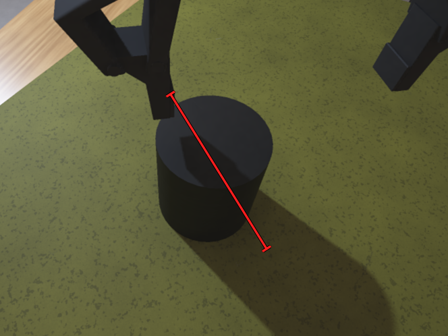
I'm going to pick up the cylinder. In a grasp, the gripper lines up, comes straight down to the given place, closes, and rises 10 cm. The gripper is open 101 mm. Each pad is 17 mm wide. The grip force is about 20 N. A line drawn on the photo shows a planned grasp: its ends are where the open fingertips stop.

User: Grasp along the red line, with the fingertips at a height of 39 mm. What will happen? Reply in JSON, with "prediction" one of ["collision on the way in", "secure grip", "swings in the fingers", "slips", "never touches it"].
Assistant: {"prediction": "secure grip"}
